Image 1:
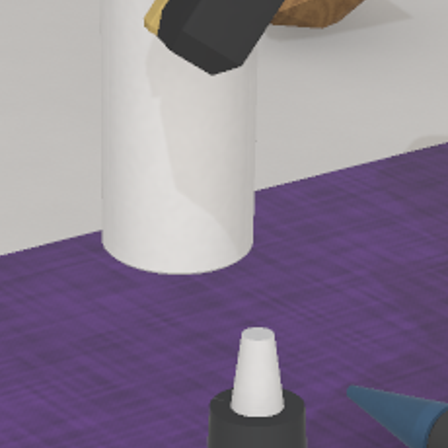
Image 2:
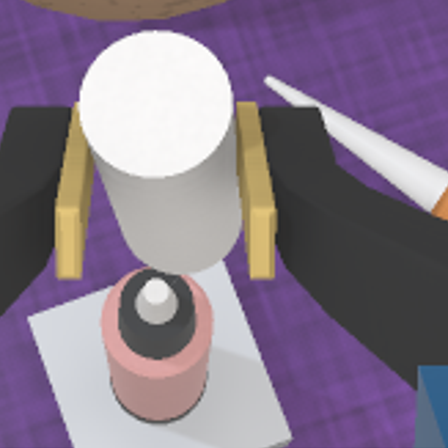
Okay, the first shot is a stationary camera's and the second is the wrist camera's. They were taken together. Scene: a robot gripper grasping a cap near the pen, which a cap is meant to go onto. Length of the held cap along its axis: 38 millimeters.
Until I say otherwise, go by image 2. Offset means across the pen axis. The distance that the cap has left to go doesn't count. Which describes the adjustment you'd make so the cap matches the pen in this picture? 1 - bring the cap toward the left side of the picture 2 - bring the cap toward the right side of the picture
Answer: 1
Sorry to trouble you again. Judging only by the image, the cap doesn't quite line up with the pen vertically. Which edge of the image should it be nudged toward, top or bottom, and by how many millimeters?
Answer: Bottom, 6.4 mm
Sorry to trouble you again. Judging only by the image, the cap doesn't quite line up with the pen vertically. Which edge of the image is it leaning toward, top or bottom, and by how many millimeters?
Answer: Top, 6.4 mm
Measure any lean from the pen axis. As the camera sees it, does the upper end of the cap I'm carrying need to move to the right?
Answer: Yes
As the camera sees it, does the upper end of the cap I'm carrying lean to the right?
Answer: No
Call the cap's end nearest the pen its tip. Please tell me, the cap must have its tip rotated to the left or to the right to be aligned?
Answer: To the left.
